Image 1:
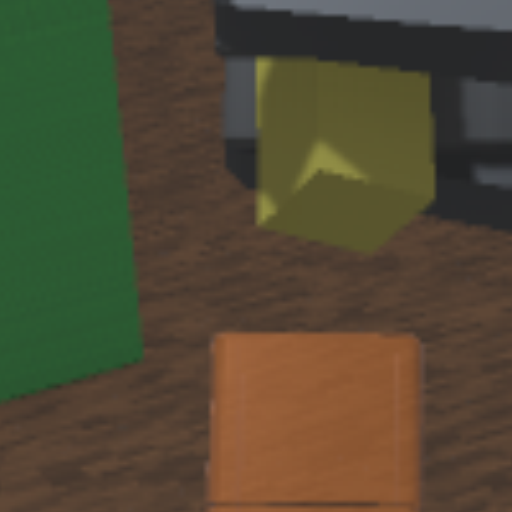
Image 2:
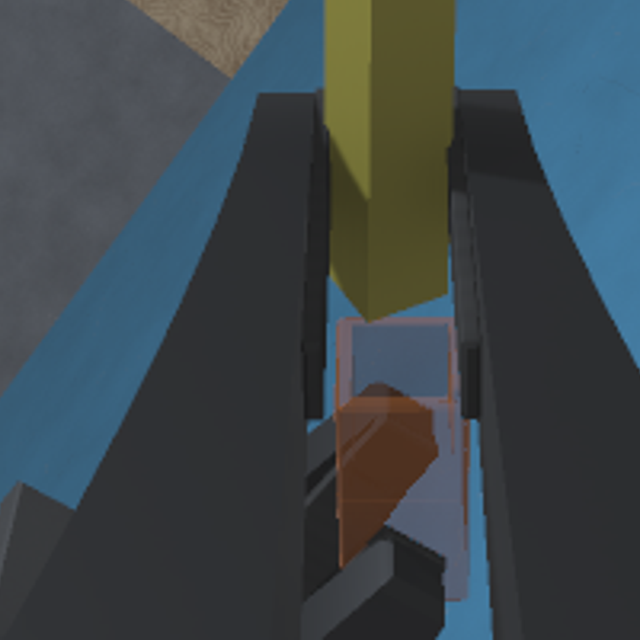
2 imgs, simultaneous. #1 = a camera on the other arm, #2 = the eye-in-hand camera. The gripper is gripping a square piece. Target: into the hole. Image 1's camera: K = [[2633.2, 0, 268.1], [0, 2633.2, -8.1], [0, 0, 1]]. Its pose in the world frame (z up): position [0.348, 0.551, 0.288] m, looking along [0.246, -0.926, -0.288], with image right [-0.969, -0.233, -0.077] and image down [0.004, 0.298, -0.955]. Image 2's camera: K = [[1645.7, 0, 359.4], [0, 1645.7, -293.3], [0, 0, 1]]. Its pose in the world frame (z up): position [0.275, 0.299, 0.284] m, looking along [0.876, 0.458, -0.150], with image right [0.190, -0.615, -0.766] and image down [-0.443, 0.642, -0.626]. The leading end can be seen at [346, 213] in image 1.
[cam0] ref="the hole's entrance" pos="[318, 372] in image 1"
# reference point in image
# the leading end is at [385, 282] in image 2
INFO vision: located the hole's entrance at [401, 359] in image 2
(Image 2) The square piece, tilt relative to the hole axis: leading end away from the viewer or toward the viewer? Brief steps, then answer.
Leading end at [385, 282]
20 mm back along its center line: [388, 91]
If it were straight, that would be at [381, 96]
The difference has a component of 4.9 px away from the viewer
At about 6.55 px/mm, that's 4.9 / 6.55 = 0.7 mm
Its tail end leans asin(0.7 / 20) = 2° that way, so its leading end points toward the viewer
So: Toward
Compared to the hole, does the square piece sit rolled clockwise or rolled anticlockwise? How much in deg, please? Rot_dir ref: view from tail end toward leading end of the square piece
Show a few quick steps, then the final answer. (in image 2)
Across its leading end, its midline runs from [345, 296] to [424, 269]
Matched to the hole, that would run from [340, 281] to [430, 282]
So it's rolled about 29° anticlockwise
So: Anticlockwise, 29°
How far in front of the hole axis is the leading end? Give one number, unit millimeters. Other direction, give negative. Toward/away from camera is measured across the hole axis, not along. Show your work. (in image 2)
Image 2: leading end at [385, 282], hole at [401, 359]
Image 1: leading end at [346, 213], hole at [318, 372]
Let g be the gap along the axis, d the offset away from image 2's camera, and s the offset to the right in image 2
s ≈ -1.4 mm
In image 2 it looks 6.6 mm out along the axis: 0.74 g + 0.67 d = 6.6
In image 1 it looks 1.6 mm across the axis (right is positive): -1.0 d + 0.02 s = 1.6
Solving: g = 10.4 mm, d = -1.6 mm
So: 1.6
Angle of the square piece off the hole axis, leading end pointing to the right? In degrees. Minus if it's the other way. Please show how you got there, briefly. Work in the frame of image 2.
Leading end at [385, 282]
20 mm back along its center line: [388, 91]
If it were straight, that would be at [381, 96]
The difference has a component of 6.5 px to the right
At about 11.43 px/mm, that's 6.5 / 11.43 = 0.6 mm
Its tail end leans asin(0.6 / 20) = 2° that way, so its leading end points to the left
So: -2
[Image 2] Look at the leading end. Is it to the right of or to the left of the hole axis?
Left
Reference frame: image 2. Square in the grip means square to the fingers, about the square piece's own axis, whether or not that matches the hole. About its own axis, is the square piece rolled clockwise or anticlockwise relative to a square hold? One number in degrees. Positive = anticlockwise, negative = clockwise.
29
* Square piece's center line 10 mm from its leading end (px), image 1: [342, 78]
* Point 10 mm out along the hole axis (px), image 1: [320, 227]
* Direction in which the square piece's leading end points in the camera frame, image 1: [0.01, 0.83, -0.56]
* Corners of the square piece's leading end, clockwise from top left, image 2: [324, 270], [402, 244], [447, 294], [367, 323]
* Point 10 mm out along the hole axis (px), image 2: [399, 273]
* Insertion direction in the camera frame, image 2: [0.02, 0.94, 0.35]
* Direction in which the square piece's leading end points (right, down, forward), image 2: [-0.01, 0.95, 0.32]
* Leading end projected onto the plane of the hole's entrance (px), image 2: [386, 372]
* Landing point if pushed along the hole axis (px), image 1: [344, 364]
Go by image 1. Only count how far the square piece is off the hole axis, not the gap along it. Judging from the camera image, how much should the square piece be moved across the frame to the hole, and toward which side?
1.6 mm toward the left
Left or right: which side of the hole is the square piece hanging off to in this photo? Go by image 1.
right
